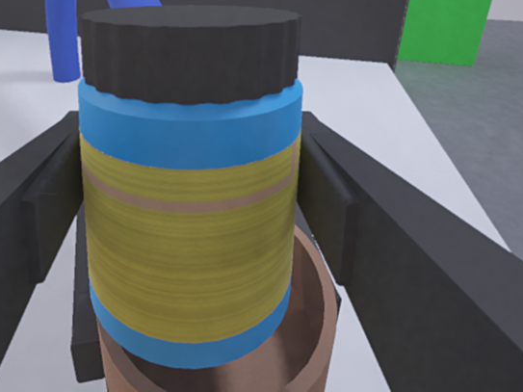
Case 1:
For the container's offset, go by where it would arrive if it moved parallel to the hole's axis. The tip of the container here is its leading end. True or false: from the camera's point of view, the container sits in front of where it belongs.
True

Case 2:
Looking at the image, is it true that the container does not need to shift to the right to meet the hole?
No

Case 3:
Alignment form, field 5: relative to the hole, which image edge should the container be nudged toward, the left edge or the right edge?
Right edge

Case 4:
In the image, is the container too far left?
Yes

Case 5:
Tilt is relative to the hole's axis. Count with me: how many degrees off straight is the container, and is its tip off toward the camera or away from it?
9 degrees, toward the camera.

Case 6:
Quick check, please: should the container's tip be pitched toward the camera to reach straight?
No

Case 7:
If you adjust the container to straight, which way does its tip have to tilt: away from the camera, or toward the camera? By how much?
Away from the camera, 9 degrees
